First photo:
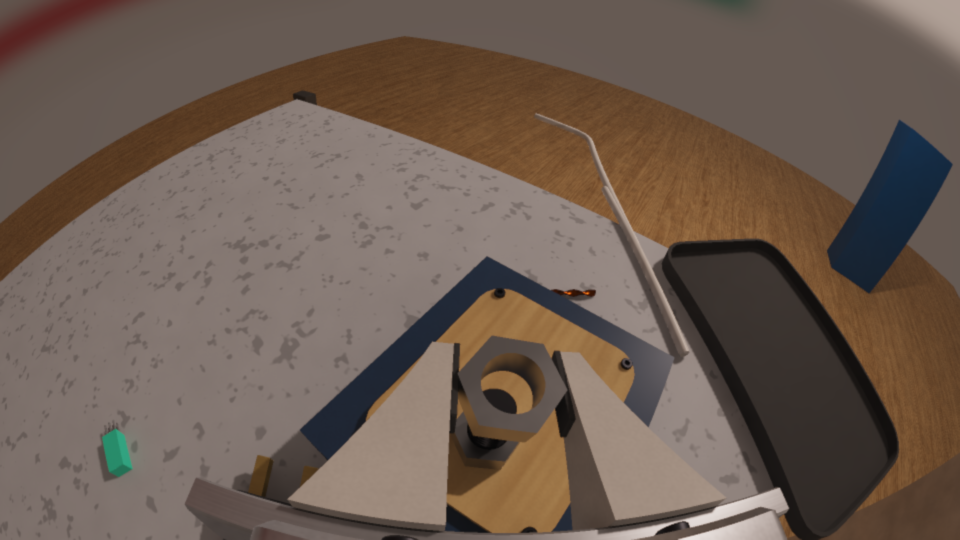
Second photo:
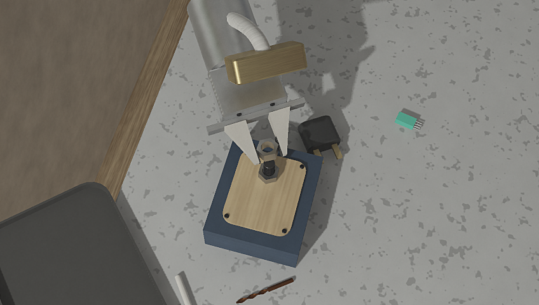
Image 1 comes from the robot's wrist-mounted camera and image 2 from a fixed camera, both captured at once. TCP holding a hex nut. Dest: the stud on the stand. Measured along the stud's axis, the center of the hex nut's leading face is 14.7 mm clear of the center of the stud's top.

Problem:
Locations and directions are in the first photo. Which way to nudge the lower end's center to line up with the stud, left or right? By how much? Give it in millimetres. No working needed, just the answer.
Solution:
Left, 1.4 mm
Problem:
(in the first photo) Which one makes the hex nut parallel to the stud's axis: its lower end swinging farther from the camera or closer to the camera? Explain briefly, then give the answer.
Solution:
If it were straight, the hex nut would be seen about 27° from end-on
It's seen about 20° from end-on
Its tail end leans 27 - 20 = 7° closer to the camera, so its lower end points farther from the camera
Final answer: Closer
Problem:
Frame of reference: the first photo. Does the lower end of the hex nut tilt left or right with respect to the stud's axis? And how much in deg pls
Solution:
Left, 5°
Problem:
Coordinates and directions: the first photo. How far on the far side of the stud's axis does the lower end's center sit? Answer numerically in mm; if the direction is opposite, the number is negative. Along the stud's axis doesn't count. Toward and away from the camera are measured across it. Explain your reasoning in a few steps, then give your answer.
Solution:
The first photo: lower end at [504, 397], stud at [495, 407]
The second photo: lower end at [268, 152], stud at [269, 163]
Let g be the gap along the axis, d the offset away from the first photo's camera, and s the offset to the right in the first photo
s ≈ 1.4 mm
In the first photo it looks 2.5 mm out along the axis: 0.42 g + 0.91 d - 0.01 s = 2.5
In the second photo it looks 10.0 mm out along the axis: 0.45 g - 0.89 d - 0.11 s = 10.0
Solving: g = 14.7 mm, d = -4.0 mm
Final answer: -4.0
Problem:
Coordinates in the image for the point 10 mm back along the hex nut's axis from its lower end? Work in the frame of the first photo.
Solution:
[513, 382]
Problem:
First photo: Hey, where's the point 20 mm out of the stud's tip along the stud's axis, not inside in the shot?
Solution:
[506, 369]
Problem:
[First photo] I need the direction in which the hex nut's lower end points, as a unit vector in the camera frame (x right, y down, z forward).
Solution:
[-0.12, 0.61, 0.78]
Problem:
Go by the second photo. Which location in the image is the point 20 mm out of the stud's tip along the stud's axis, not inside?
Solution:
[269, 153]
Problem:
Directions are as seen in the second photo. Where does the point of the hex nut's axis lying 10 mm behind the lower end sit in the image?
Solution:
[267, 147]
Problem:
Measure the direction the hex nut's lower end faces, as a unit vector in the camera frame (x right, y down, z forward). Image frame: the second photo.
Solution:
[0.06, 0.56, 0.83]
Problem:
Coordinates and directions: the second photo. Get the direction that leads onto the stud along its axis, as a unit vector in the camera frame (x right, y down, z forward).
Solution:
[-0.03, 0.46, 0.89]
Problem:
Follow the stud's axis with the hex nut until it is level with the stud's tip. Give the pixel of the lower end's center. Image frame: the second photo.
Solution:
[267, 159]
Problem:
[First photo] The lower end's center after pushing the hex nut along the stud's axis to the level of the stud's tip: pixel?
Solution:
[496, 422]
